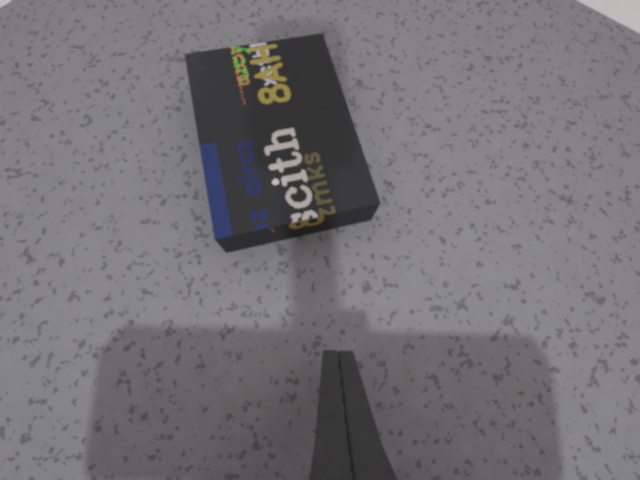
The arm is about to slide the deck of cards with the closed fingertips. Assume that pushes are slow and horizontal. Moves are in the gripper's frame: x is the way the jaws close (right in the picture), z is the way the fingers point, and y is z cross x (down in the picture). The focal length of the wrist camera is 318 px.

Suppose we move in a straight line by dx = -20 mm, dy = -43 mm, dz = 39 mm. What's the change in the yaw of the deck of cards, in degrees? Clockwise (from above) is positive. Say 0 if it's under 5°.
0

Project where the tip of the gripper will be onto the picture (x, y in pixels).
(284, 202)

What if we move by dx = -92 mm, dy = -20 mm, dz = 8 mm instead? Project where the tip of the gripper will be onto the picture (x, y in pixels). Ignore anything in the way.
(43, 294)

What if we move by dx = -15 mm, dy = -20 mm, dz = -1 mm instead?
(290, 319)
